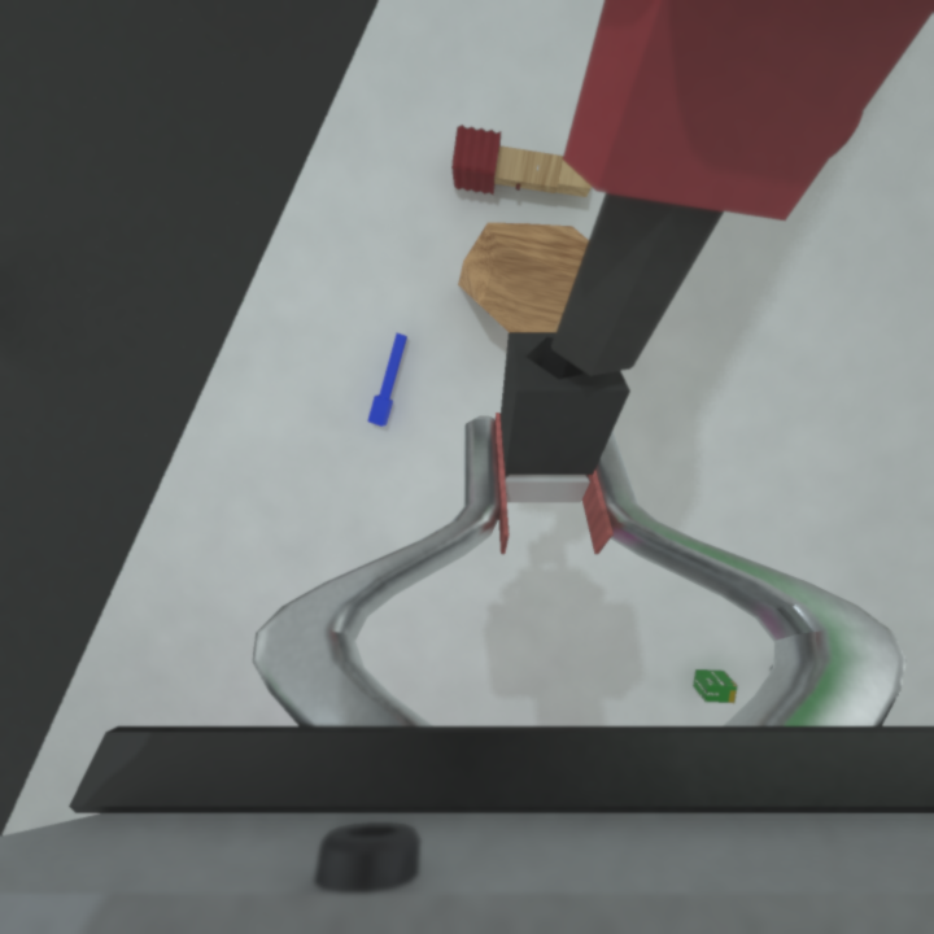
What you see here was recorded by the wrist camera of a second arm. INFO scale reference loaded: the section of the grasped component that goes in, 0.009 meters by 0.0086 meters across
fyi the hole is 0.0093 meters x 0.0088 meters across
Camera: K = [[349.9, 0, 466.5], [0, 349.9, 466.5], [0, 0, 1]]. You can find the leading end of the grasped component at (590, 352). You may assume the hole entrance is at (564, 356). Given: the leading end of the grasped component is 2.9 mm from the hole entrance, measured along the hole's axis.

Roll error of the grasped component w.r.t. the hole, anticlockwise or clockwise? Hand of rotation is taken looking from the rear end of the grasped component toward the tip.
anticlockwise
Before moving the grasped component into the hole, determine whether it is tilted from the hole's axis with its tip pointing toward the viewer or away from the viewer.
toward
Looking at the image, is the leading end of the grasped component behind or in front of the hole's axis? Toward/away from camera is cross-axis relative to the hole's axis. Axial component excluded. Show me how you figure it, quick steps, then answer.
Tip at (590, 352), hole at (564, 356)
Gap along the axis ≈ 2.9 mm
Pushed straight in, it lands at (583, 374)
Its miss has a component of 14.0 px toward the viewer
Scale that way ≈ 4.73 px/mm
Offset = 14.0 / 4.73 = 3.0 mm
Final answer: in front
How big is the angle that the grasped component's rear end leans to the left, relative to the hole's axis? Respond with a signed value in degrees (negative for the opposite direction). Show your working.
Tip at (590, 352)
20 mm back along its center line: (709, 93)
If it were straight, that would be at (671, 89)
The difference has a component of 40.3 px to the right
At about 15.97 px/mm, that's 40.3 / 15.97 = 2.5 mm
Its rear end leans asin(2.5 / 20) = 7° that way, so its tip points to the left
Final answer: -7
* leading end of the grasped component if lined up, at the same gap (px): (569, 335)
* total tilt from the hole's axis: 8°
